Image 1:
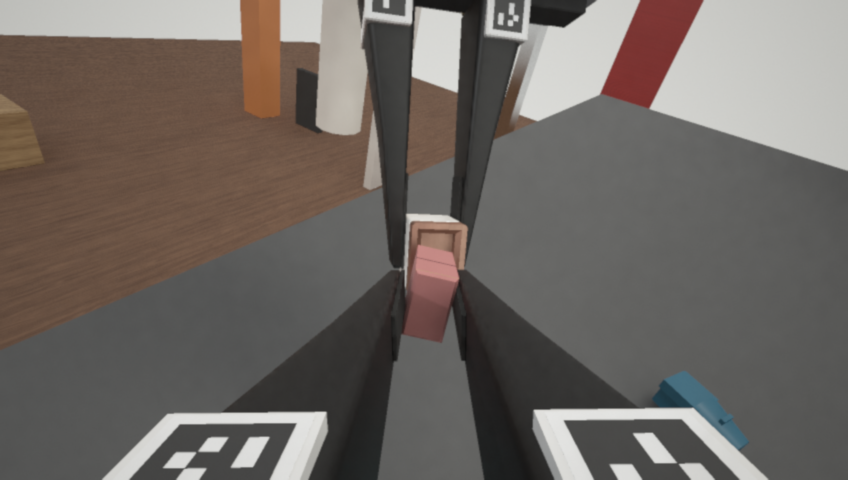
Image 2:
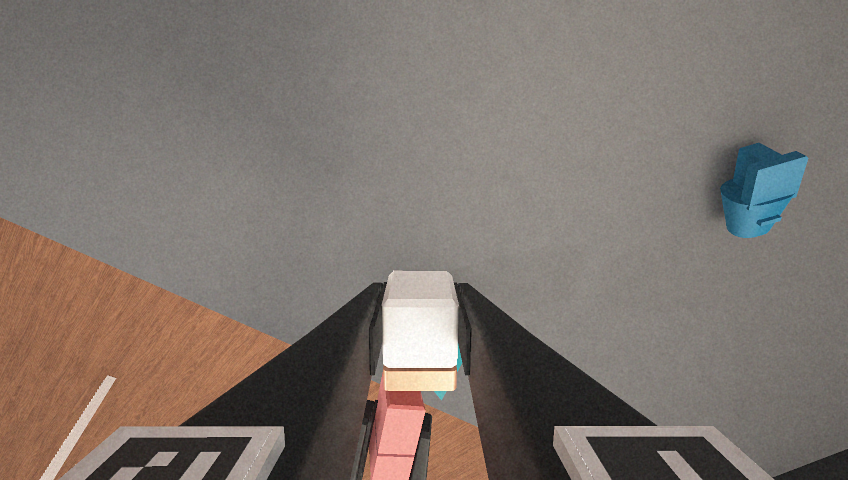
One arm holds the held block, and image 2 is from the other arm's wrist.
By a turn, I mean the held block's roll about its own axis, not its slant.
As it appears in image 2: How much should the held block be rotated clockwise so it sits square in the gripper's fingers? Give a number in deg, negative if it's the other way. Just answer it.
14
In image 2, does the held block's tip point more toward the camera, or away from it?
toward
